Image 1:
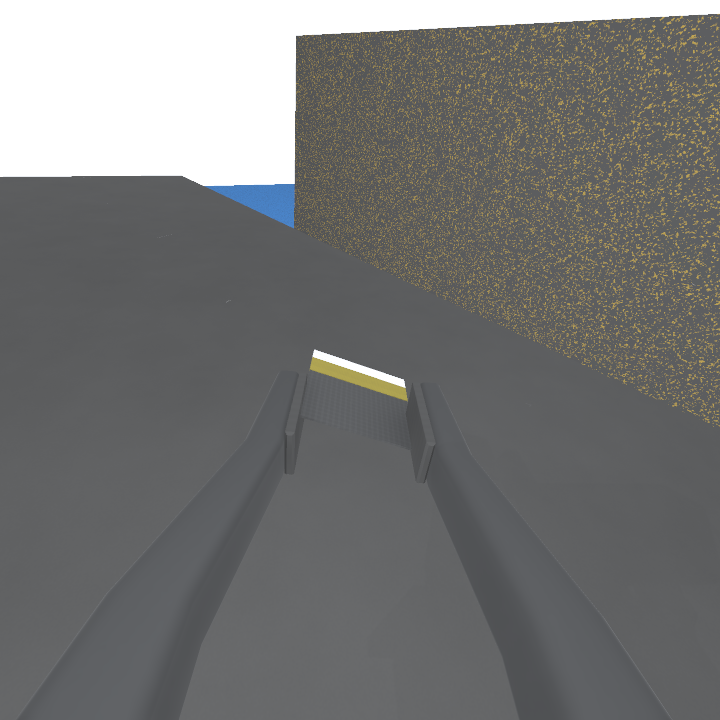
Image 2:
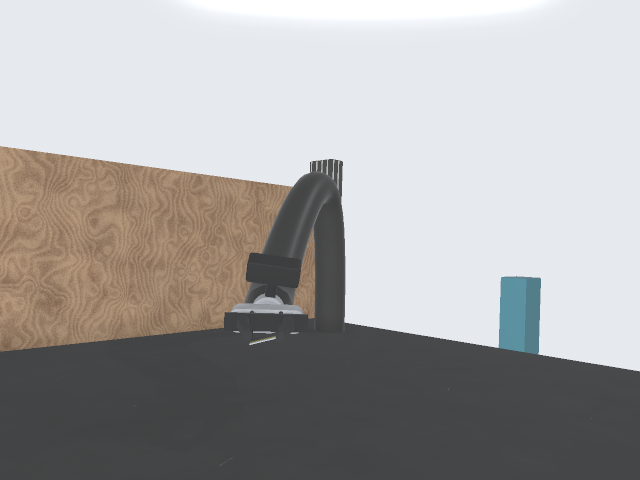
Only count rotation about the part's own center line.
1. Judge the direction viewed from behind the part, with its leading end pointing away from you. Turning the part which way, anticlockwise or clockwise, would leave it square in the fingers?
anticlockwise

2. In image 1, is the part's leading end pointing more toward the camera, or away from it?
away

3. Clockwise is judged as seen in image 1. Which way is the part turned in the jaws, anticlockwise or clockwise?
clockwise

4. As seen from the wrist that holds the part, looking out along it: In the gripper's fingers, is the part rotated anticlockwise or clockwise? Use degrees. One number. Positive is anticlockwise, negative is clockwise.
-15
